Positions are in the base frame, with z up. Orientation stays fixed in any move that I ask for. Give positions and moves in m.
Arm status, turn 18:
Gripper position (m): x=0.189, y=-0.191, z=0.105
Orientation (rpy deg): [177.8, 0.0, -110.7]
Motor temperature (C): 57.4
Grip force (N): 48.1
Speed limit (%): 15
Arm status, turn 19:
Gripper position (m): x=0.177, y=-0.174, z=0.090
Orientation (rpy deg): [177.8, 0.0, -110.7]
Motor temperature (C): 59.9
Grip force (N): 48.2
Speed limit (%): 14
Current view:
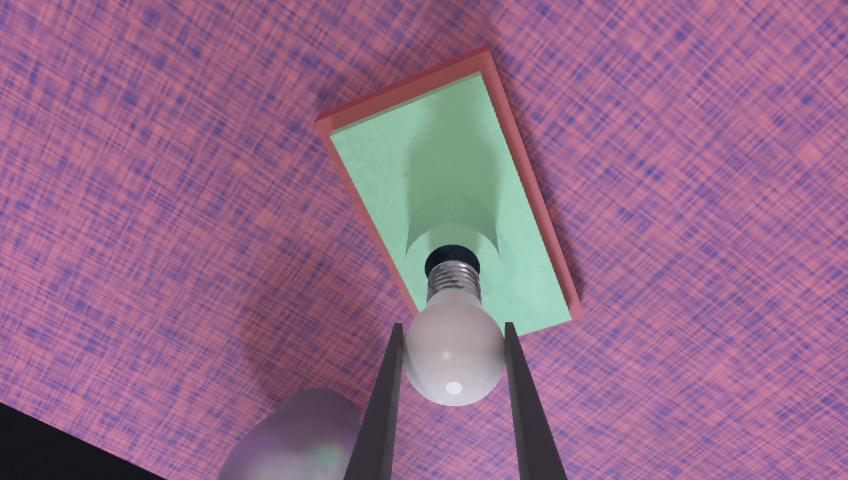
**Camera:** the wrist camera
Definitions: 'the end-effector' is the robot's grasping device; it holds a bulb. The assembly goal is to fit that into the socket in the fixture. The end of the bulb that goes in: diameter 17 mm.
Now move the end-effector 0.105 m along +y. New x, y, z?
x=0.177, y=-0.069, z=0.090

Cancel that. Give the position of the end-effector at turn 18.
x=0.189, y=-0.191, z=0.105
